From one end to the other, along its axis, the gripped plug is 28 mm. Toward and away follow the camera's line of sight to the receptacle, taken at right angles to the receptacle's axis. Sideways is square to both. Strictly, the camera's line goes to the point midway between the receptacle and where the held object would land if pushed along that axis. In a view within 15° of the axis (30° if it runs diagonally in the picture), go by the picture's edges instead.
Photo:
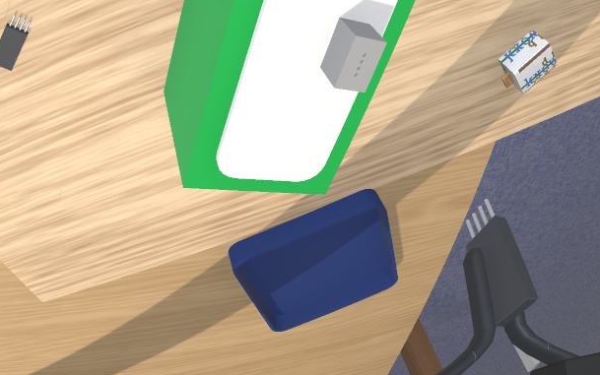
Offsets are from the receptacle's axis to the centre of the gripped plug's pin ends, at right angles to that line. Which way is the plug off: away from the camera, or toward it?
toward
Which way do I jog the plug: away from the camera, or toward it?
away
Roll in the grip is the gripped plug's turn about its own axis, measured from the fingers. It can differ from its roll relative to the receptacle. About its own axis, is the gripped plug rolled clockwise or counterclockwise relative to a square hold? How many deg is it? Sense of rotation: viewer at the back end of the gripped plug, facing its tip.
clockwise, 14 deg
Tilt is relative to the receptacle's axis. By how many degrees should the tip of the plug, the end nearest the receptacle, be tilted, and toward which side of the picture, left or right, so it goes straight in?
10° to the left
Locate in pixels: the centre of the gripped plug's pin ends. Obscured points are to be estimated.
(476, 210)
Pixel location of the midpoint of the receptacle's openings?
(360, 65)
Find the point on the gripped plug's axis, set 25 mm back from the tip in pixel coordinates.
(512, 303)
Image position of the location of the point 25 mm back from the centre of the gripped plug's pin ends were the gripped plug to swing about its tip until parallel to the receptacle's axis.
(531, 295)
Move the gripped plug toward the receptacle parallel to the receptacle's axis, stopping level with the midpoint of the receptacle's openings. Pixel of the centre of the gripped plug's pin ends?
(361, 57)
